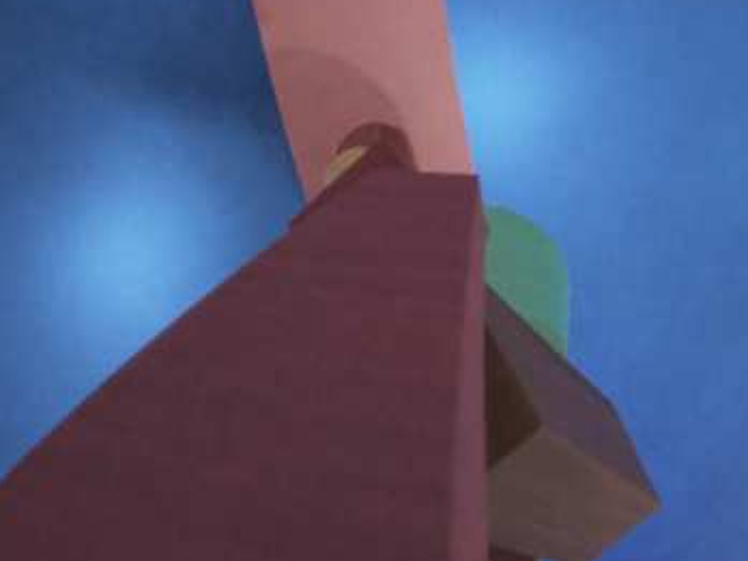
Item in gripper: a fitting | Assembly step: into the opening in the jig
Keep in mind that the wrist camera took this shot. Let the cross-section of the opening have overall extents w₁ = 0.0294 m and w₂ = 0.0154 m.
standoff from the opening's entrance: 10.0 mm
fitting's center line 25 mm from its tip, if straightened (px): (405, 258)

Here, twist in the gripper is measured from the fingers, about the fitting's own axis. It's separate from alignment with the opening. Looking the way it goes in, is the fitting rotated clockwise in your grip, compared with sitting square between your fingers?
No

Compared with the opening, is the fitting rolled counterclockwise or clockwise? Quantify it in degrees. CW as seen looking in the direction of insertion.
26° counterclockwise

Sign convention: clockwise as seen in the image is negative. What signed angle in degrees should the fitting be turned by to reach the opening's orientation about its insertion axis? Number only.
-26

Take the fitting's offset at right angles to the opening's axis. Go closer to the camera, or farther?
Farther.
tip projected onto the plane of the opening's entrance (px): (371, 179)

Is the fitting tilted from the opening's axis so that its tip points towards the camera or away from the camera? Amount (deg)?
11° towards
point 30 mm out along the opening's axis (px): (413, 261)
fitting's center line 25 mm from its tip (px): (422, 278)
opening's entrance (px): (382, 194)
